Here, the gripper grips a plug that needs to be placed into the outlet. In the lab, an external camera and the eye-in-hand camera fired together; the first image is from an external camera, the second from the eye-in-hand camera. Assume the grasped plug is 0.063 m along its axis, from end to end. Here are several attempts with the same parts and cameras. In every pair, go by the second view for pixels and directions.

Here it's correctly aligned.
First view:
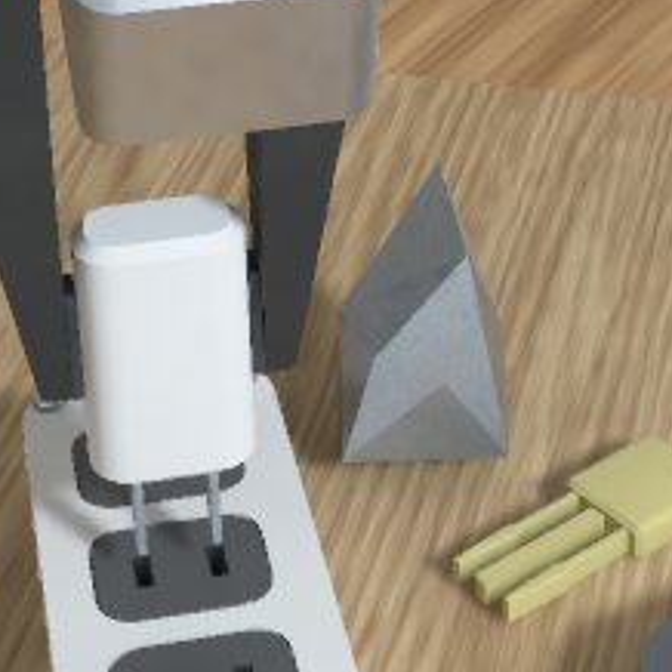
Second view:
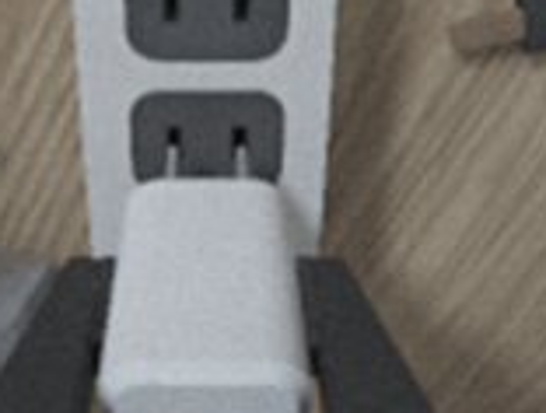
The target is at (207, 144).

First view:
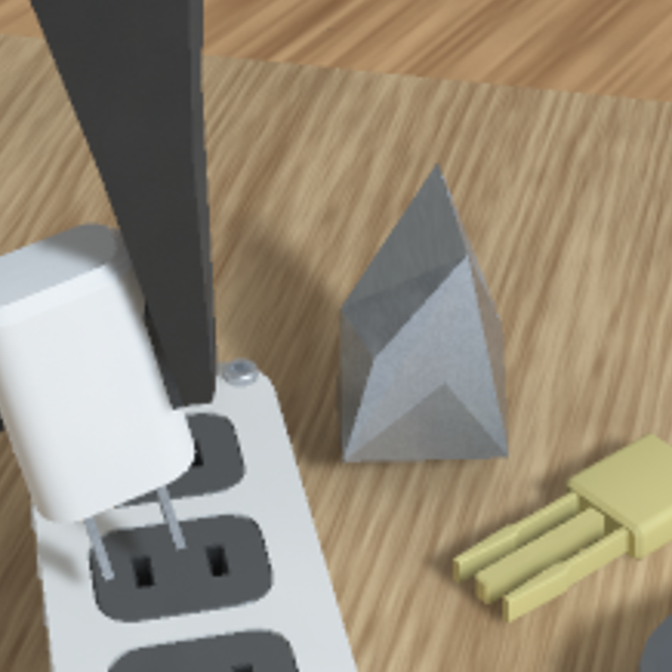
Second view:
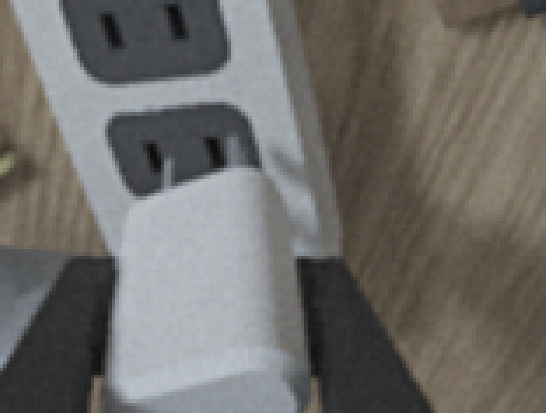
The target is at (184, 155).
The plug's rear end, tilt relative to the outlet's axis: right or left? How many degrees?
right, 7.8°
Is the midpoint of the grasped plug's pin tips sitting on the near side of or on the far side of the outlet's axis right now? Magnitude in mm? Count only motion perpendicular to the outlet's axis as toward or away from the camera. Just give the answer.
near side, 6.1 mm
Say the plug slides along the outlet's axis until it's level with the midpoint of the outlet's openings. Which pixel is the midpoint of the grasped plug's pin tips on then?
(213, 138)

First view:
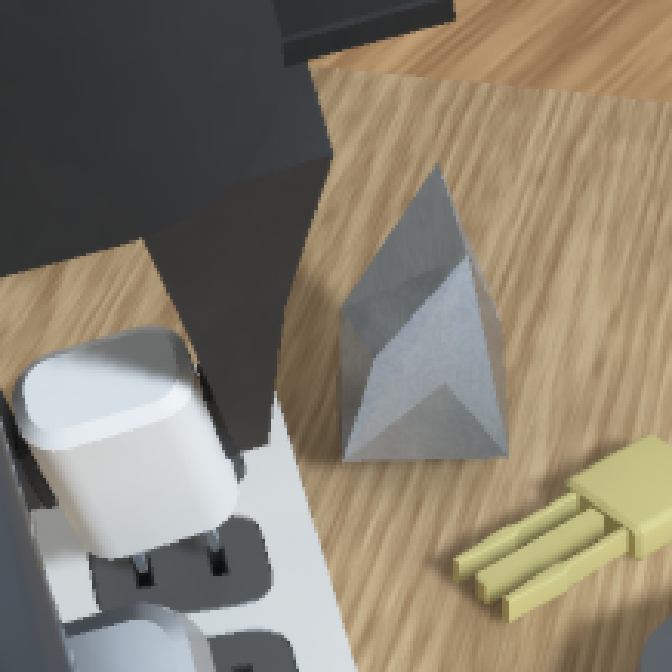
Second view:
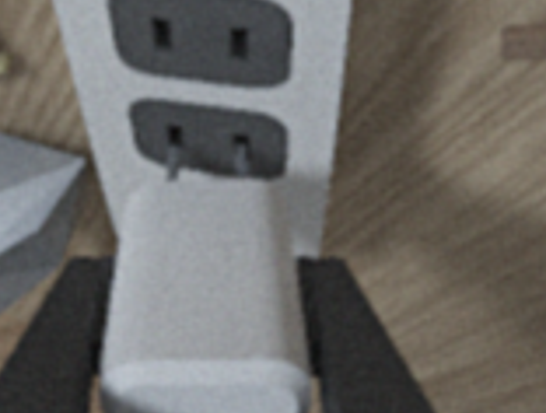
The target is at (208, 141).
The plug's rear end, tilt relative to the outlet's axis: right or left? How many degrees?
right, 6.7°
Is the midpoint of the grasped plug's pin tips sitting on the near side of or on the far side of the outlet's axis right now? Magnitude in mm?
far side, 2.1 mm
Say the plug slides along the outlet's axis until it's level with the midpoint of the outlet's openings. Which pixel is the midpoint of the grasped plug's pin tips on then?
(209, 148)

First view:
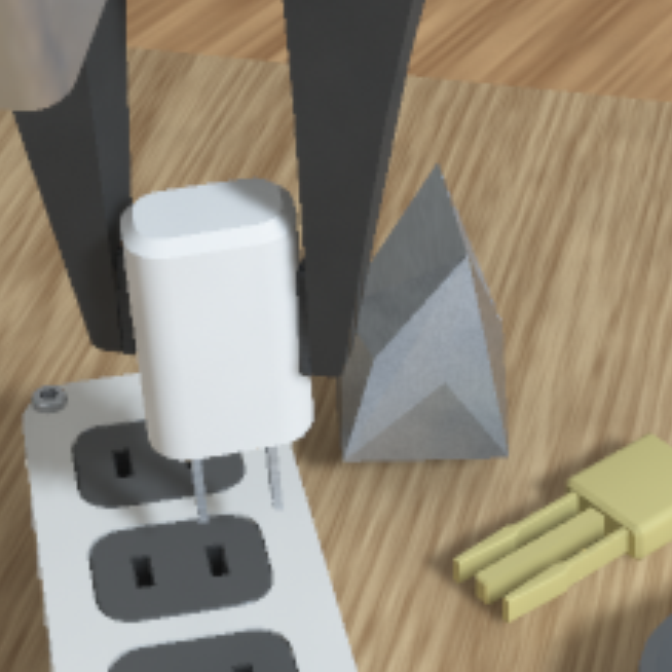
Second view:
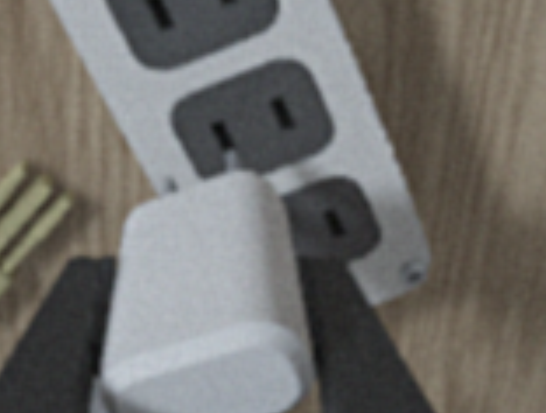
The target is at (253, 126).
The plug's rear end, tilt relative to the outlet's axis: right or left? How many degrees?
right, 0.8°
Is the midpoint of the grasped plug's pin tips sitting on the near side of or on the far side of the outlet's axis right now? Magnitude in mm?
far side, 4.5 mm
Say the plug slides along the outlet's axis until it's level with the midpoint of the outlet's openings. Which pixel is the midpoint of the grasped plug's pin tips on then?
(205, 147)

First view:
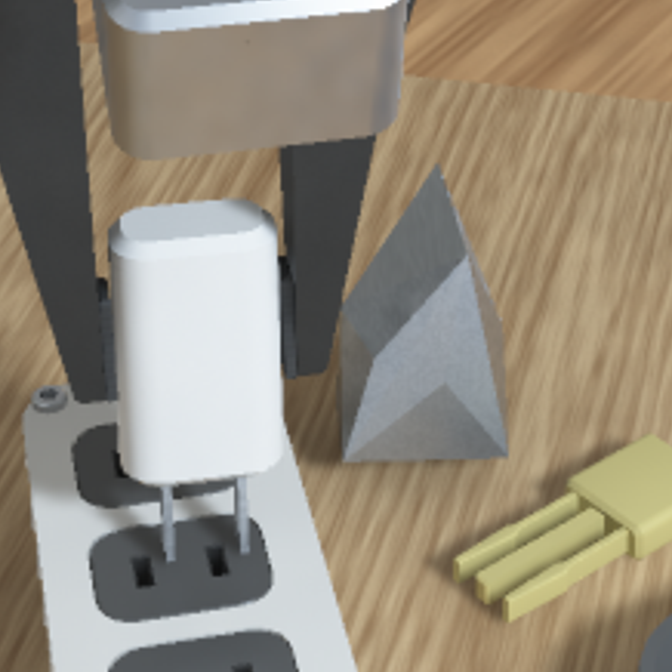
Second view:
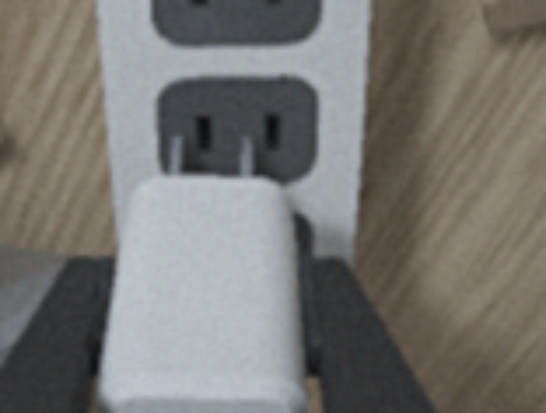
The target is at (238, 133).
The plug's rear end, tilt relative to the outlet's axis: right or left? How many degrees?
left, 1.4°
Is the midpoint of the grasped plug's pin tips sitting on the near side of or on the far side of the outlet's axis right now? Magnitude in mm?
far side, 2.9 mm
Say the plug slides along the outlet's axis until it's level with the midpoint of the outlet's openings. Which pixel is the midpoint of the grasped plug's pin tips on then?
(212, 147)

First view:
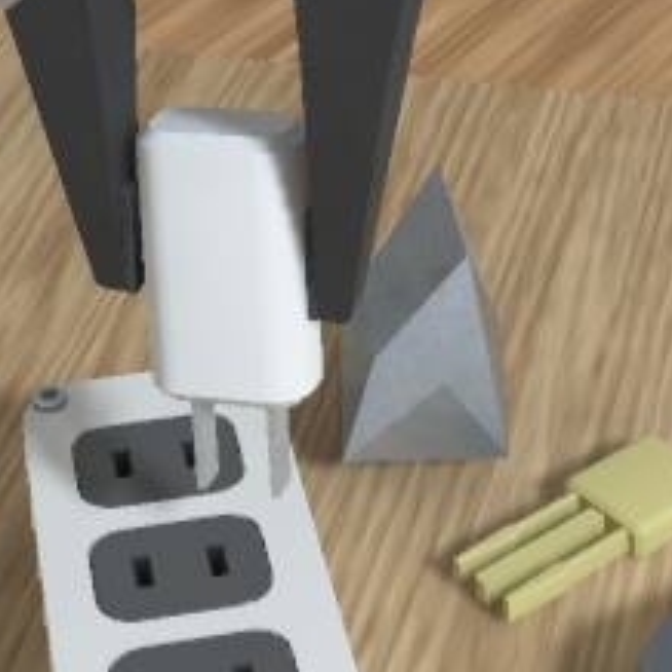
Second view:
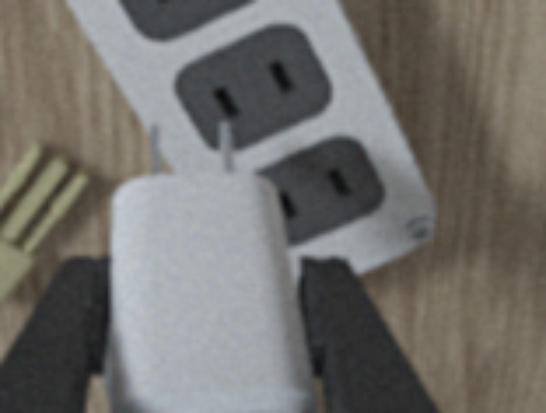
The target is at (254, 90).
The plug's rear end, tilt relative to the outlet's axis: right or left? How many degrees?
right, 3.9°
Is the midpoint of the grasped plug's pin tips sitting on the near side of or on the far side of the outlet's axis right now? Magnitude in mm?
near side, 1.7 mm
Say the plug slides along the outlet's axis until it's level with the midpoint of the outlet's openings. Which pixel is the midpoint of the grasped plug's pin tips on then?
(191, 85)
